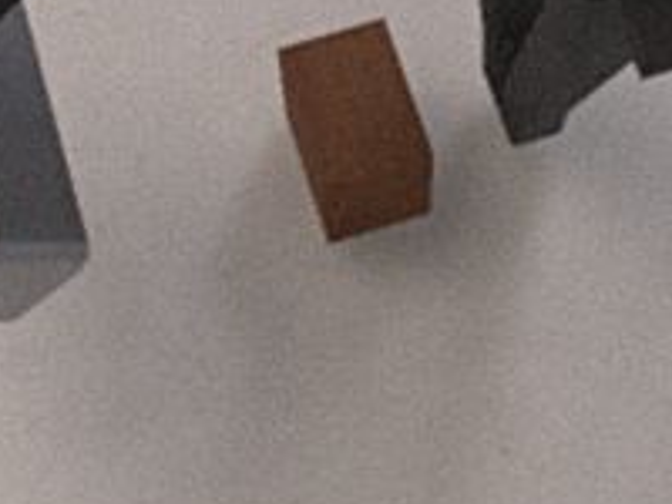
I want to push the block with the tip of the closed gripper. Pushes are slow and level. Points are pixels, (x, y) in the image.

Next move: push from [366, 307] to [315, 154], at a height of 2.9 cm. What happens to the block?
It slides, and turns clockwise by about 30° (seen from above).
